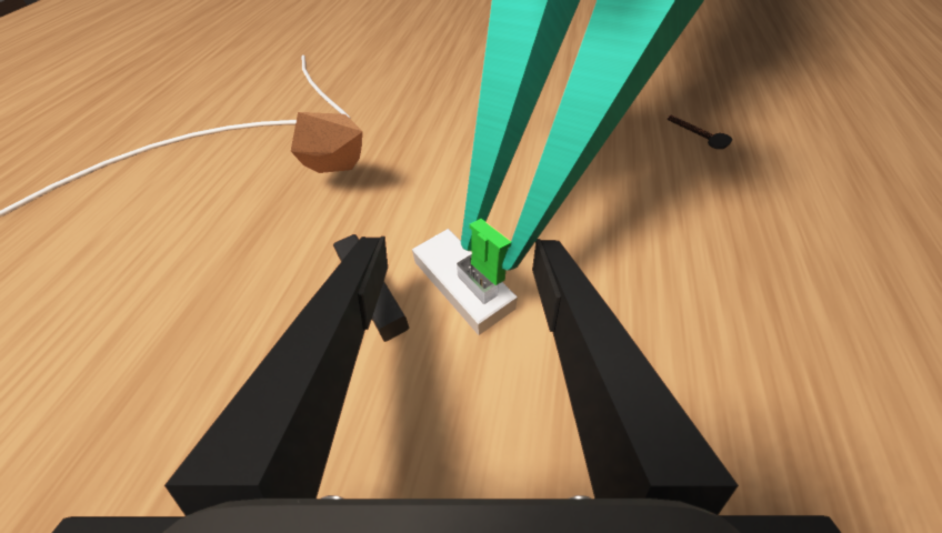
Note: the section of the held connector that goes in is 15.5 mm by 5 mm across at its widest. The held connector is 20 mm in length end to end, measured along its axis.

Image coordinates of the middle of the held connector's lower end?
(487, 272)

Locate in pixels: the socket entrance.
(477, 272)

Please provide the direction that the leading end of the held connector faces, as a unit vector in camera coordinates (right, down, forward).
[-0.01, 0.73, 0.68]

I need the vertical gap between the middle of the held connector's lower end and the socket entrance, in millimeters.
1.2 mm

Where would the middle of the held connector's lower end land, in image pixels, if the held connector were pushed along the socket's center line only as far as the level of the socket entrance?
(487, 274)

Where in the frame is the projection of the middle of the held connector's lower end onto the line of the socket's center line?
(477, 270)

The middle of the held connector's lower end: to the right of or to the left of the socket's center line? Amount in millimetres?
right, 4.1 mm

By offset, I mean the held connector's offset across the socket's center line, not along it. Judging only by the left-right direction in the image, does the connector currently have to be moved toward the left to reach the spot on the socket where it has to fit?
Yes

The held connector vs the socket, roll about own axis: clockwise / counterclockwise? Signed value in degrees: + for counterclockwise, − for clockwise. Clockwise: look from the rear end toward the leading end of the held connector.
0

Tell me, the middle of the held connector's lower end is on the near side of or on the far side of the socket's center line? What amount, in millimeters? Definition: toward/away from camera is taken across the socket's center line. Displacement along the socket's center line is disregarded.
near side, 0.7 mm

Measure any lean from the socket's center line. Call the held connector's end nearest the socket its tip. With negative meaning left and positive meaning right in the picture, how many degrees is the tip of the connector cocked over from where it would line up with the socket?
-2°

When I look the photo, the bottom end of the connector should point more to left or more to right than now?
right

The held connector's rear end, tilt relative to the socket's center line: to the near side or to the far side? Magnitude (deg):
far side, 10°

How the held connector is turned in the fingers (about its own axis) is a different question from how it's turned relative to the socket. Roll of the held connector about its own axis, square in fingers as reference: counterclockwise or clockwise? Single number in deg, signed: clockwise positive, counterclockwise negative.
16
